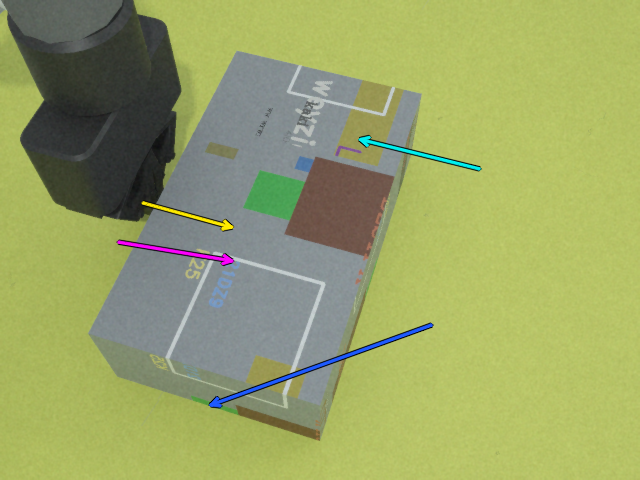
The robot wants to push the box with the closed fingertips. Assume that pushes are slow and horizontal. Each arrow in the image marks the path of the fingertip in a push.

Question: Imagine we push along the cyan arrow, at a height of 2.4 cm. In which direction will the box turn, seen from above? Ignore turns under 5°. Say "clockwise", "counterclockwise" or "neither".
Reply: counterclockwise

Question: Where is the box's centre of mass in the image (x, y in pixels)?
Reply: (275, 230)
